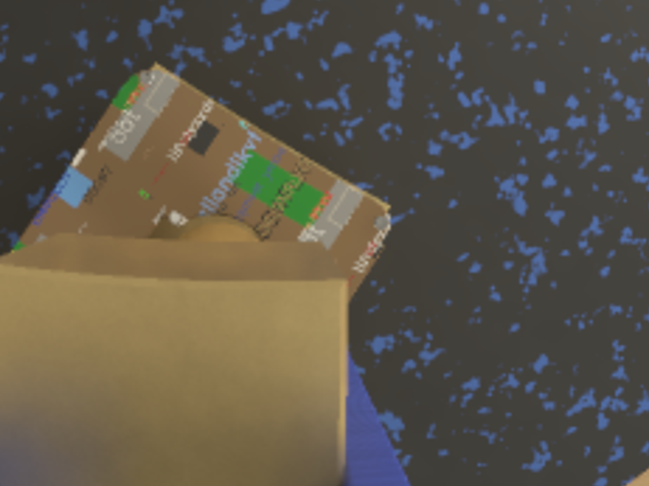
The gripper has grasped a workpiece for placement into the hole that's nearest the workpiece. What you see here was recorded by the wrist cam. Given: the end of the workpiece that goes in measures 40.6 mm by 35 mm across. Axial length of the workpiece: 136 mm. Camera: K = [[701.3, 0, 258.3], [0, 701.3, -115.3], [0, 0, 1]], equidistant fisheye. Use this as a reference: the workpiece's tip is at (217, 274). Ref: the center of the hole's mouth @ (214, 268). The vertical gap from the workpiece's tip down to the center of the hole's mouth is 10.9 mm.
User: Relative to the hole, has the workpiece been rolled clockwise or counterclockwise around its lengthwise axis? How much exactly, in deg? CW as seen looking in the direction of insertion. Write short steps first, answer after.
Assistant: Across its tip, its midline runs from (158, 272) to (278, 274)
Matched to the hole, that would run from (167, 242) to (268, 304)
So it's rolled about 32° counterclockwise
Answer: counterclockwise, 32°
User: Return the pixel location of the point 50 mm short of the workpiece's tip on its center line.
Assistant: (206, 309)
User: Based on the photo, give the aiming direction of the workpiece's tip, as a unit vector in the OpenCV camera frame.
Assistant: [0.00, 0.36, 0.93]
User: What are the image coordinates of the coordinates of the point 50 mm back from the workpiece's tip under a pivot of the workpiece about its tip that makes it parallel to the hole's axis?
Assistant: (206, 309)
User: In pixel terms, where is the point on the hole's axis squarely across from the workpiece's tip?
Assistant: (212, 274)
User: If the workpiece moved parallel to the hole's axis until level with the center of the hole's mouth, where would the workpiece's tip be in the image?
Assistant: (219, 268)
